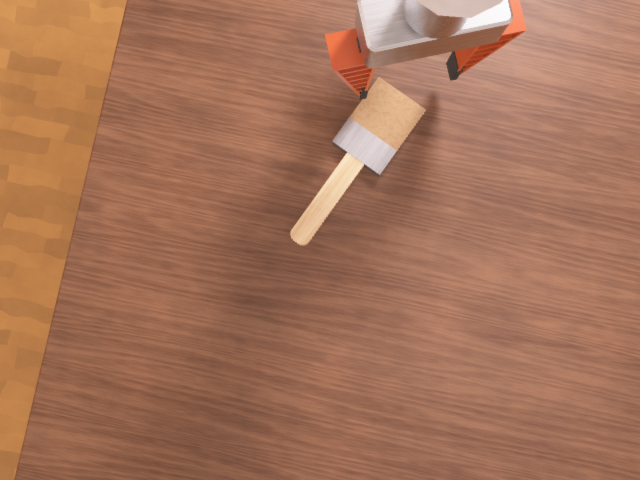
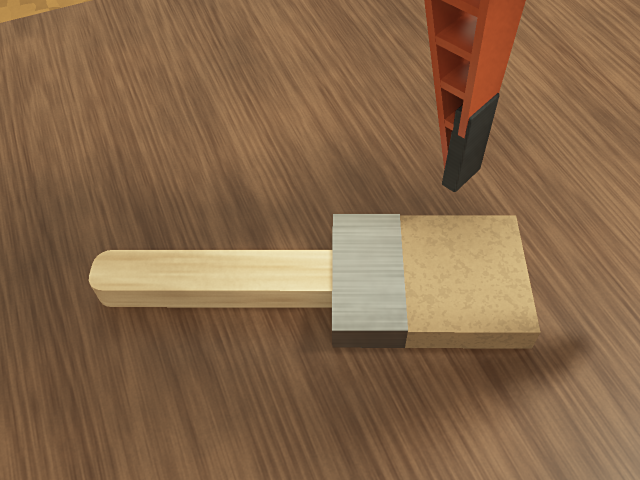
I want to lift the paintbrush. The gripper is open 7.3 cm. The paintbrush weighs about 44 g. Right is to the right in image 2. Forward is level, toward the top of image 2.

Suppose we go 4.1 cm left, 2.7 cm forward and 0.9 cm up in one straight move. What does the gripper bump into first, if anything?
Nothing
